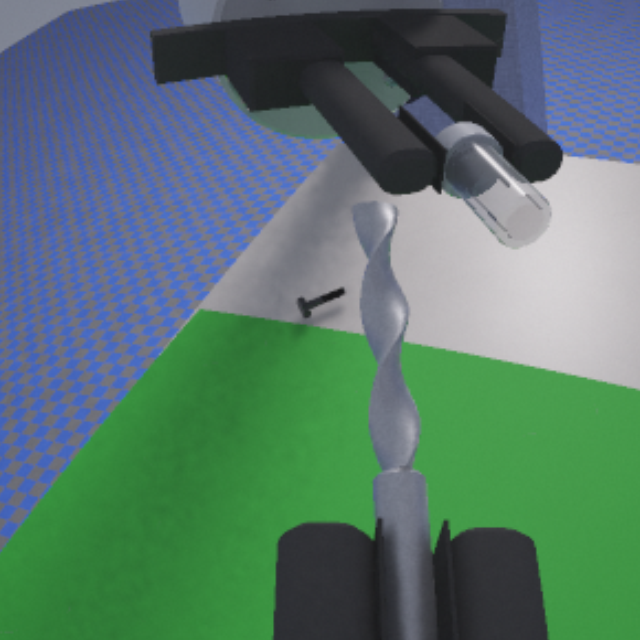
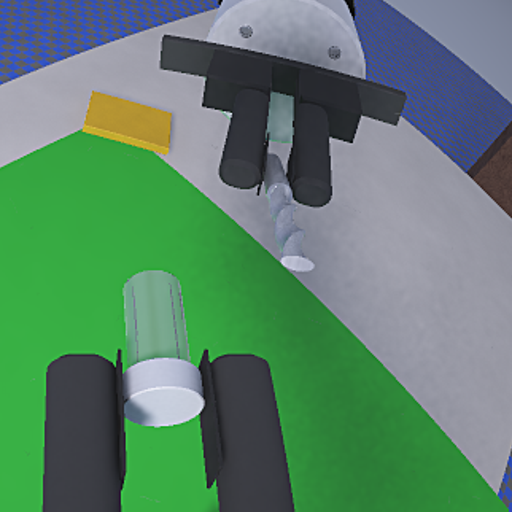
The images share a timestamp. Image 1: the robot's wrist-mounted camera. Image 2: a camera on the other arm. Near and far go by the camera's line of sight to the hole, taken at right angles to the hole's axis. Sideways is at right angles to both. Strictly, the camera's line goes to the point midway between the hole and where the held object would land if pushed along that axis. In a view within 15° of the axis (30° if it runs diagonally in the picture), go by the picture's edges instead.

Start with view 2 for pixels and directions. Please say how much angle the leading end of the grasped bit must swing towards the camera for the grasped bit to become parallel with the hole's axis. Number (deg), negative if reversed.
-25

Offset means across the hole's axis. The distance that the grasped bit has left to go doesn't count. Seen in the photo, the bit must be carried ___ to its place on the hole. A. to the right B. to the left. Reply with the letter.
B

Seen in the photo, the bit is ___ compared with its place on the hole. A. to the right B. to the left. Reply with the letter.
A

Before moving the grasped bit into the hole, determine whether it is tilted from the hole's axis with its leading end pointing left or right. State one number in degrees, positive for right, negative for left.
-6
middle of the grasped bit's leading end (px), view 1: (374, 207)
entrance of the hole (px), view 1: (525, 222)
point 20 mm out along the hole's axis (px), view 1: (587, 292)
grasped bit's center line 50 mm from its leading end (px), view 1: (403, 536)
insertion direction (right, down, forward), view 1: [-0.29, -0.75, 0.59]
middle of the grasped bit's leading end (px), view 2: (297, 263)
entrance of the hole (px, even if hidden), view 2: (151, 287)
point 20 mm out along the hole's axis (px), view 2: (143, 215)
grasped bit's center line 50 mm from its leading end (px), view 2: (277, 187)
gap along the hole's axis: 1.1 mm
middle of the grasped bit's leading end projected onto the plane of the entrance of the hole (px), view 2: (298, 267)
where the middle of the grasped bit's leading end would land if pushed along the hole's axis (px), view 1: (372, 204)

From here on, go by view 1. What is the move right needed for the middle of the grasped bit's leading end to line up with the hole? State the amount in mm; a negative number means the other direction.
16.6

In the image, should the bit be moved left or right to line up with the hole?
Right
